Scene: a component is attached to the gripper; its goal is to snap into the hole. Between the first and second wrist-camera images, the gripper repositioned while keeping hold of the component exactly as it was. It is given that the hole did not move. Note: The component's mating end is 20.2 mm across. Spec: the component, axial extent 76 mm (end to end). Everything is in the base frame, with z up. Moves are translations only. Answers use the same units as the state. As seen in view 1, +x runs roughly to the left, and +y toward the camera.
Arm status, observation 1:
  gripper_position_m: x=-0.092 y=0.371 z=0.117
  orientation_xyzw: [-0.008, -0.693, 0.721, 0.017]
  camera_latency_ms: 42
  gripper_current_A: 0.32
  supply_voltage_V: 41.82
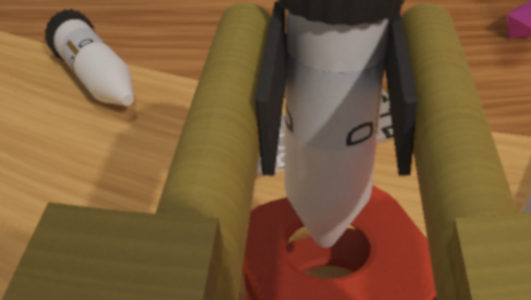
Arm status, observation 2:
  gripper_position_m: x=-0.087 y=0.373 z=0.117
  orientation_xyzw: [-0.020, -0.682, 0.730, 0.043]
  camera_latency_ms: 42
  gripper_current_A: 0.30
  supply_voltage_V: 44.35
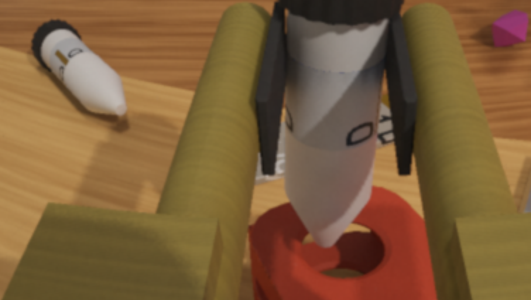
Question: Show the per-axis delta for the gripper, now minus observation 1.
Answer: x=0.005 y=0.002 z=0.000
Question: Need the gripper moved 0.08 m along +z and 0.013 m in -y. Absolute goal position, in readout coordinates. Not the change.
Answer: x=-0.087 y=0.360 z=0.197
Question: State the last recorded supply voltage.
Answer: 44.35 V
